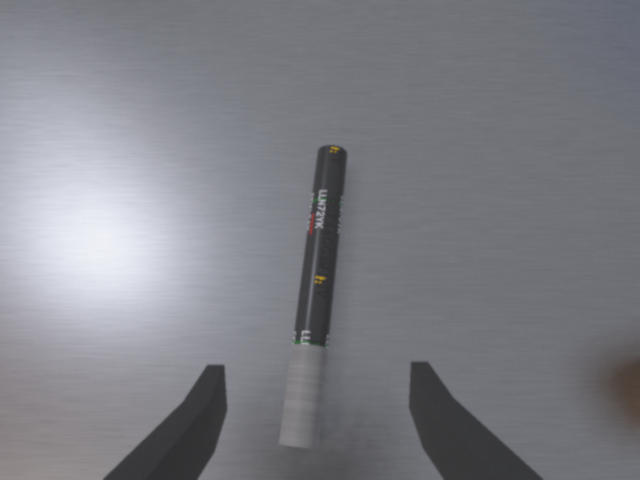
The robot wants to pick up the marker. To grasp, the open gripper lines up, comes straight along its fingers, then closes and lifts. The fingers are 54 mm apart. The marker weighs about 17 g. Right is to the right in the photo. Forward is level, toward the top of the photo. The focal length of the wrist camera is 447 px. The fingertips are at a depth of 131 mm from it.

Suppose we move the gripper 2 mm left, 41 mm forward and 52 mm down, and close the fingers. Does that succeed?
No.

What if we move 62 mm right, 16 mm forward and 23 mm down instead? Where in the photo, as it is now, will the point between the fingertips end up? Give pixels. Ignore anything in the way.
[492, 341]

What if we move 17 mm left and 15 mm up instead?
[252, 383]
